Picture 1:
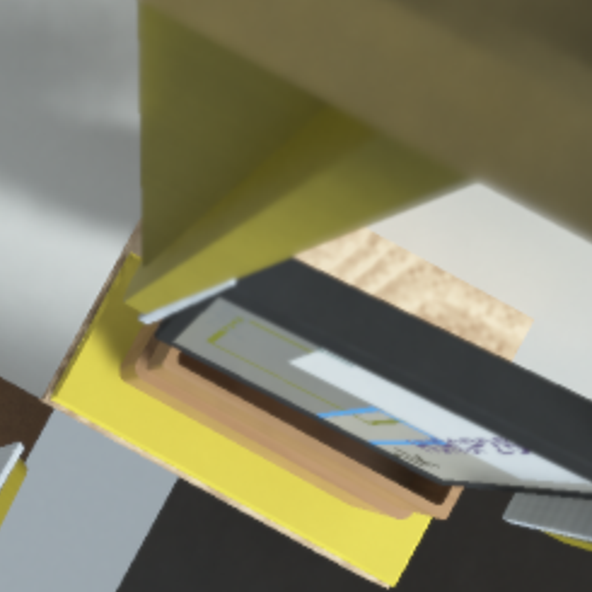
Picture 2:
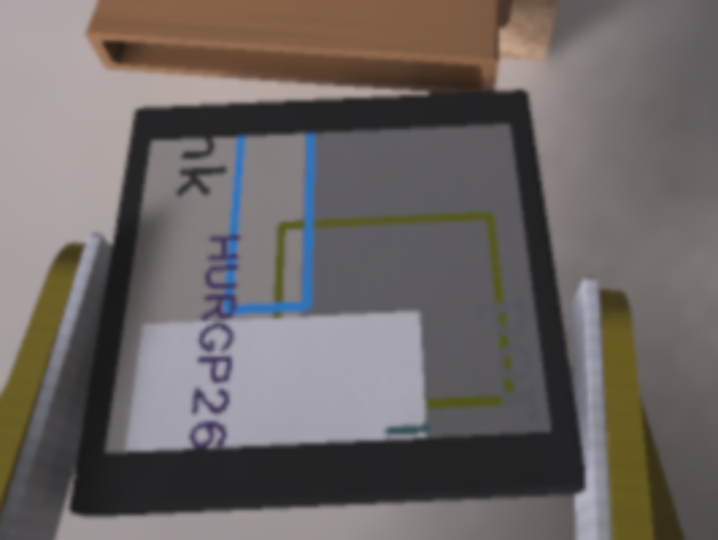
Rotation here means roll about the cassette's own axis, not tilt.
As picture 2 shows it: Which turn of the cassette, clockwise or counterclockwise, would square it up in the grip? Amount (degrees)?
0°
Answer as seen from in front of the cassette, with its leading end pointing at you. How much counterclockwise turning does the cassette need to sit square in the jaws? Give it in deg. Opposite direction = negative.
0
